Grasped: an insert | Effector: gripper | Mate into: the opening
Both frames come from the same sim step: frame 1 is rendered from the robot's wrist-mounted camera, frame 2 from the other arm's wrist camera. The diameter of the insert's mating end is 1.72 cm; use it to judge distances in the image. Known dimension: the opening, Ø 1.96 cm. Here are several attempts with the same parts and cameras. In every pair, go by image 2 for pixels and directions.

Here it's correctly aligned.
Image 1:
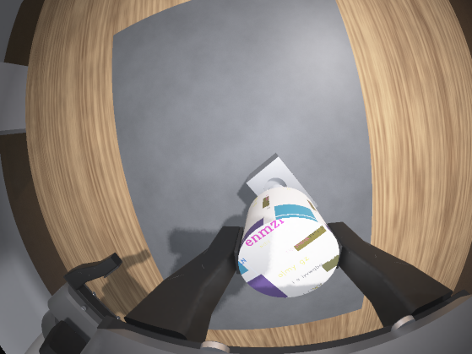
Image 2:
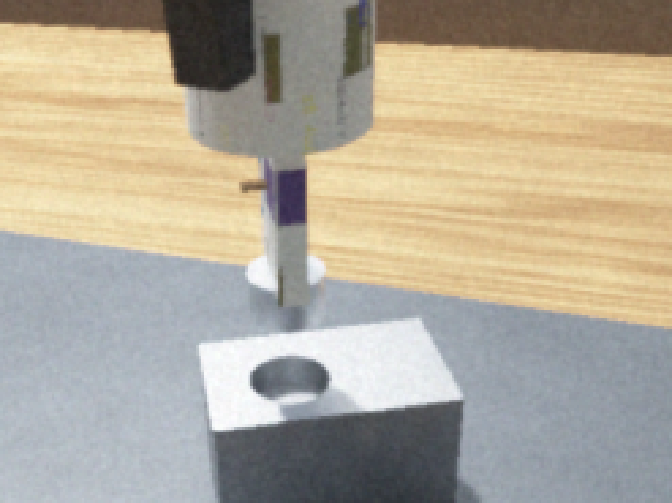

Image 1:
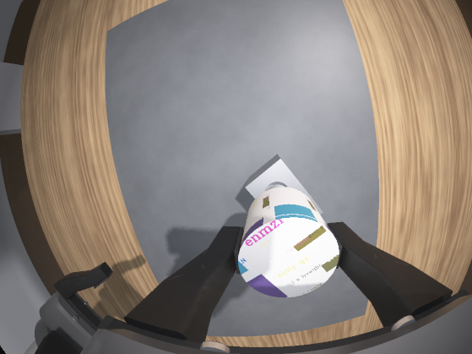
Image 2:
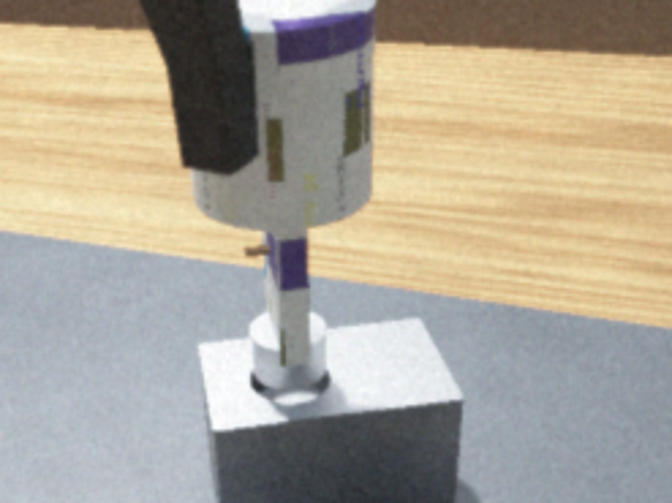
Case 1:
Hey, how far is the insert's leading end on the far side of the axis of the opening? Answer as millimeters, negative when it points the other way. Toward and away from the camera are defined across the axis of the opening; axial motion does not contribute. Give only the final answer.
-0.3

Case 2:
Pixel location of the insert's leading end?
[289, 369]

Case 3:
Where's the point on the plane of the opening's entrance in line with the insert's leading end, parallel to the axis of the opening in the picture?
[289, 379]

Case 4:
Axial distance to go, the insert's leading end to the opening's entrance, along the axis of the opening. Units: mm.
2.7 mm

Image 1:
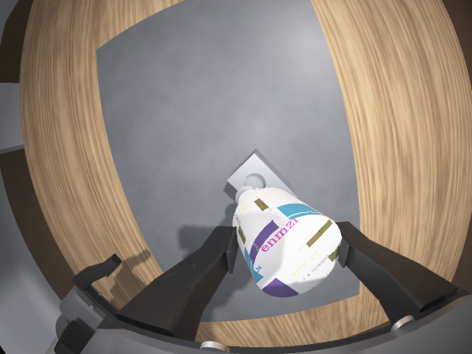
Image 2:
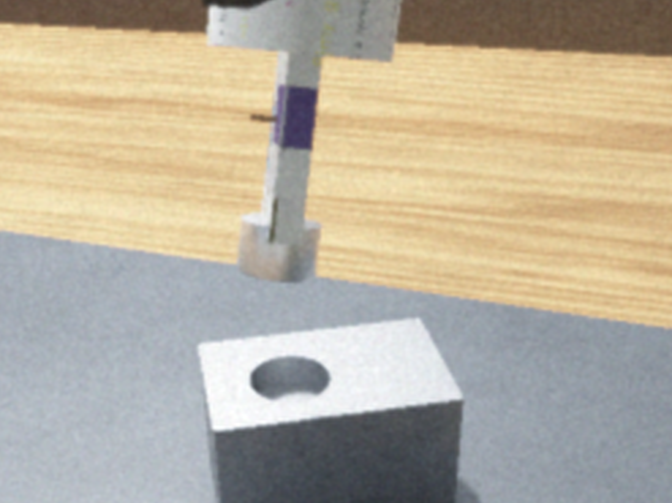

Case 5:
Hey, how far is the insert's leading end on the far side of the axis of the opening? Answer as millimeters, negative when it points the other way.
-4.6

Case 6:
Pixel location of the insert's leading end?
[275, 273]

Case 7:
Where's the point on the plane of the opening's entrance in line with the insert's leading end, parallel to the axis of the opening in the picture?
[281, 390]

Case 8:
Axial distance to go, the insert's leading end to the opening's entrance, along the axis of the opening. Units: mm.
31.1 mm

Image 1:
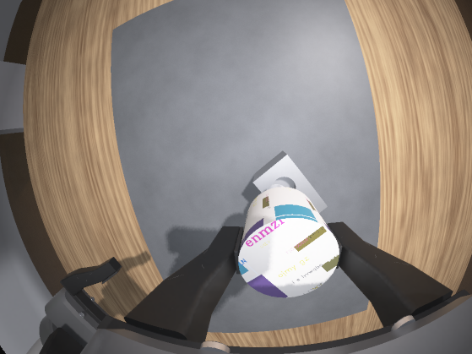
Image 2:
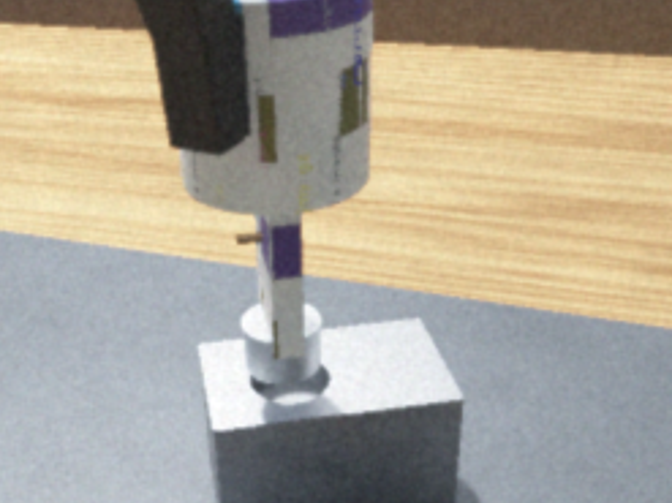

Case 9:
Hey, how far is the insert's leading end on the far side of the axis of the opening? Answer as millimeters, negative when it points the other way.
-6.8

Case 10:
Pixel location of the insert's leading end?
[282, 363]

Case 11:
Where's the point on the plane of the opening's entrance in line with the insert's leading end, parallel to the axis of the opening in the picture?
[284, 395]

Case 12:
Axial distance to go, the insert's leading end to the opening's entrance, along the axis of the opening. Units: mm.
9.0 mm

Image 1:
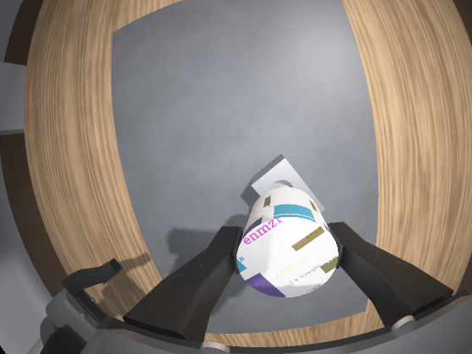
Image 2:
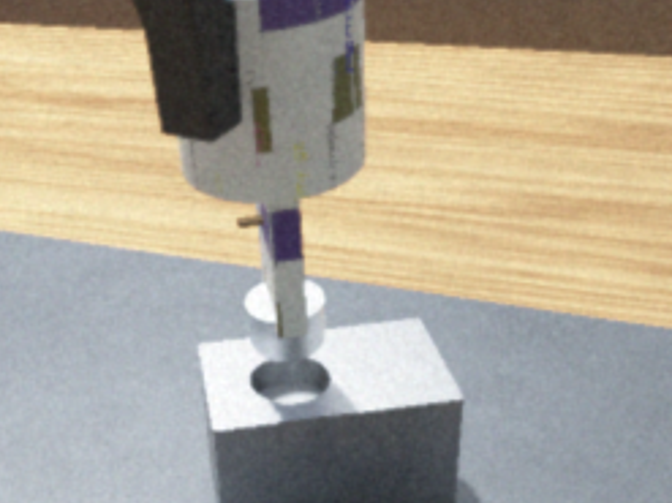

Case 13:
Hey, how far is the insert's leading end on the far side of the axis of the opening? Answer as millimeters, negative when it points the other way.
-0.1

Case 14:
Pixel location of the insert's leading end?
[288, 340]

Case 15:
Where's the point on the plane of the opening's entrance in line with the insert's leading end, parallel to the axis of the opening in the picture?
[289, 378]

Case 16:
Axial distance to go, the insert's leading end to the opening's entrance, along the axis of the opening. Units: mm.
10.7 mm

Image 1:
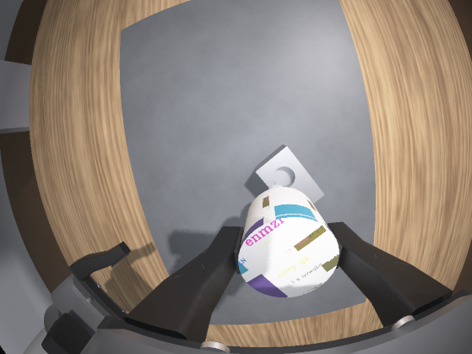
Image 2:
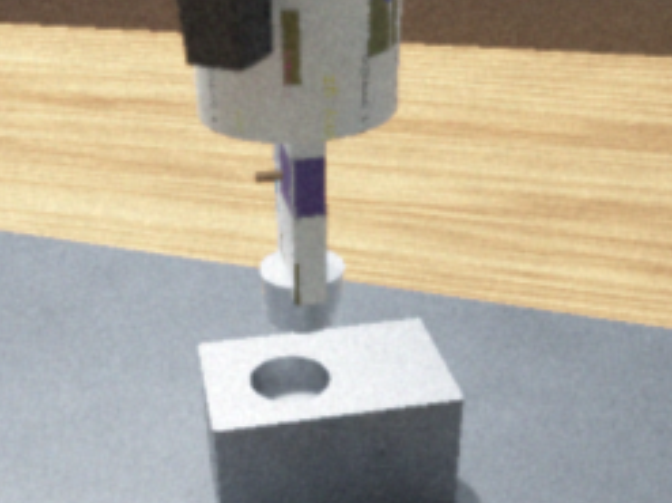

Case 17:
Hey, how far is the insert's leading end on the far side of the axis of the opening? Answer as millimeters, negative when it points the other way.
-10.8

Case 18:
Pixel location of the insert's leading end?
[303, 313]

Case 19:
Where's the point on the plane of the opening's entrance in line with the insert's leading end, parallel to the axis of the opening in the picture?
[305, 405]

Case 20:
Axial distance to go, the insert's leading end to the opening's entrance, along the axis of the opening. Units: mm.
24.5 mm
